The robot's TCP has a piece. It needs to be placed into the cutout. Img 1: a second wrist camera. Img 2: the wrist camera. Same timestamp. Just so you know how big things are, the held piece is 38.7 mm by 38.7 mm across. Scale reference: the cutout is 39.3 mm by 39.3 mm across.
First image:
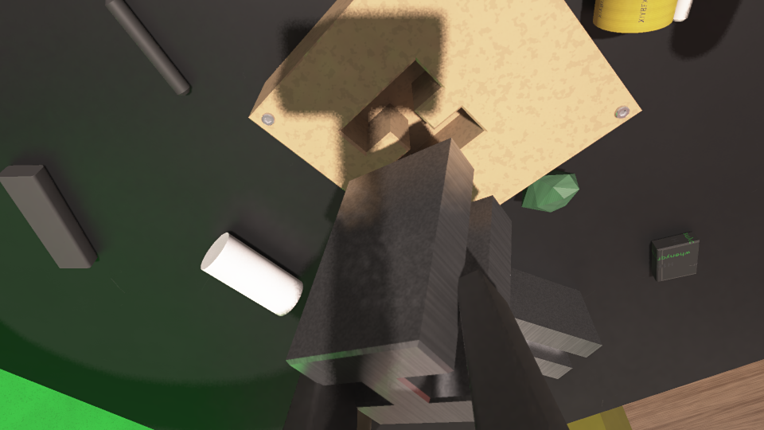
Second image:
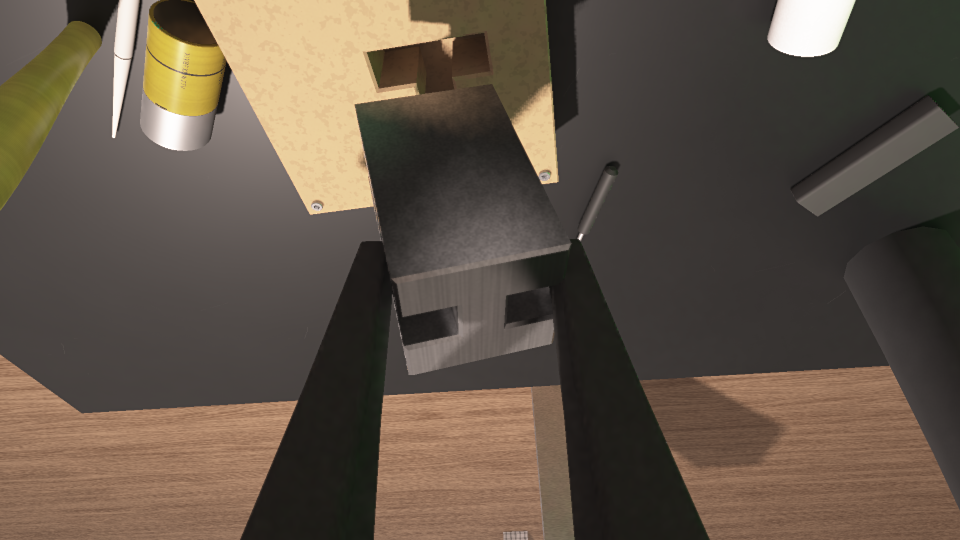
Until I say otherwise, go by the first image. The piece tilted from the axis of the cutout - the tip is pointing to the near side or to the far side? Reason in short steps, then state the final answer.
If it were straight, the piece would be seen about 39° from end-on
It's seen about 46° from end-on
Its rear end leans 46 - 39 = 7° to the far side, so its tip points to the near side
Answer: Near side
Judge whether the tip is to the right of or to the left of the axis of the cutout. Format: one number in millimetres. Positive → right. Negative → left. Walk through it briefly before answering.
Tip at (430, 199), cutout at (412, 132)
Gap along the axis ≈ 36.6 mm
Pushed straight in, it lands at (423, 141)
Its miss has a component of 10.3 px right
Scale that way ≈ 2.59 px/mm
Offset = 10.3 / 2.59 = 4.0 mm
Answer: 4.0
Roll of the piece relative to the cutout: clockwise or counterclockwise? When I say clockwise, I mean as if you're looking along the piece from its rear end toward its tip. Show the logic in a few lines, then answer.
Across its tip, its midline runs from (386, 214) to (481, 181)
Matched to the cutout, that would run from (391, 219) to (475, 175)
So it's rolled about 9° clockwise
Answer: Clockwise
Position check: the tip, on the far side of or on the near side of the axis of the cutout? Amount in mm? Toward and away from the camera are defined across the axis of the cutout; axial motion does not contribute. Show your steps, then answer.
The first image: tip at (430, 199), cutout at (412, 132)
The second image: tip at (428, 148), cutout at (437, 95)
Let g be the gap along the axis, d the offset away from the first image's camera, and s the offset to the right in the first image
s ≈ 4.0 mm
In the first image it looks 22.3 mm out along the axis: 0.5 g + 0.86 d - 0.02 s = 22.3
In the second image it looks 15.4 mm out along the axis: 0.55 g - 0.77 d - 0.32 s = 15.4
Solving: g = 36.8 mm, d = 4.6 mm
Answer: 4.6 mm to the far side
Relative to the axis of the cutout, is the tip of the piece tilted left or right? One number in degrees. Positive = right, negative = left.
12
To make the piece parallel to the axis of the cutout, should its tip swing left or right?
Left
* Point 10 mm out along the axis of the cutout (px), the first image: (413, 145)
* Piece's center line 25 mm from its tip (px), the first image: (419, 259)
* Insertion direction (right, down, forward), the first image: [0.01, -0.64, 0.76]
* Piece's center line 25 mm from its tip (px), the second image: (446, 203)
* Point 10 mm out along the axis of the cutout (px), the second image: (436, 112)
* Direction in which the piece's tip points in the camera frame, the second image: [-0.25, -0.74, 0.62]
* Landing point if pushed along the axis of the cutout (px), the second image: (432, 80)
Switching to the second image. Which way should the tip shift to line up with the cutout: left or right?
Right
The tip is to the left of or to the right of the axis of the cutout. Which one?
Left
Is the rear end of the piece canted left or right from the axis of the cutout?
Right
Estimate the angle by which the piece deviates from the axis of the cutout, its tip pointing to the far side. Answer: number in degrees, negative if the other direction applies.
2
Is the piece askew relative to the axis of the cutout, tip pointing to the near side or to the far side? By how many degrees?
2° to the far side
